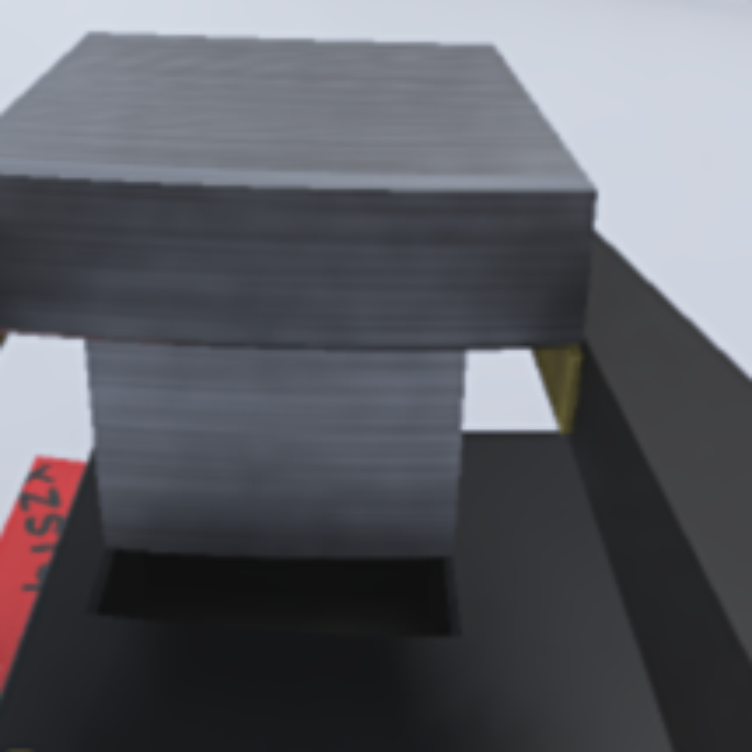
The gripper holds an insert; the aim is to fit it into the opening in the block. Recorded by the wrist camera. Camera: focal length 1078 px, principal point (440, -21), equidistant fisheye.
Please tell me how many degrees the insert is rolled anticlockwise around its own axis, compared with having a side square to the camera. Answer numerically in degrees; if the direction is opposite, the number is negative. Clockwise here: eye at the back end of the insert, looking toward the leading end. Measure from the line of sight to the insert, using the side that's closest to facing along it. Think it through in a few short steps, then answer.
Across its leading end, its midline runs from (132, 495) to (431, 502)
Square to the camera, that would run from (132, 498) to (431, 499)
So it's rolled about 2° clockwise
=> -2

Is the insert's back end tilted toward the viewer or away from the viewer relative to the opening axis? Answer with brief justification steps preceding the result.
If it were straight, the insert would be seen about 52° from end-on
It's seen about 54° from end-on
Its back end leans 54 - 52 = 2° away from the viewer, so its leading end points toward the viewer
=> away

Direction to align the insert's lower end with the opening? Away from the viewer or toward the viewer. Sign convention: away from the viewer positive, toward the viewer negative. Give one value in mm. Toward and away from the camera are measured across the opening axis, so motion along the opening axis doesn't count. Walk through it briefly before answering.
Leading end at (281, 502), opening at (279, 551)
Gap along the axis ≈ 11.9 mm
Pushed straight in, it lands at (282, 575)
Its miss has a component of 23.8 px toward the viewer
Scale that way ≈ 5.08 px/mm
Offset = 23.8 / 5.08 = 4.7 mm
=> +4.7
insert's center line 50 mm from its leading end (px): (280, 95)
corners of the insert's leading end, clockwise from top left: (145, 447), (423, 454), (440, 557), (119, 549)
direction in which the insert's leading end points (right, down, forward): [-0.05, 0.99, 0.15]
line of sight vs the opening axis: 49 deg
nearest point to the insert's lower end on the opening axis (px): (278, 479)
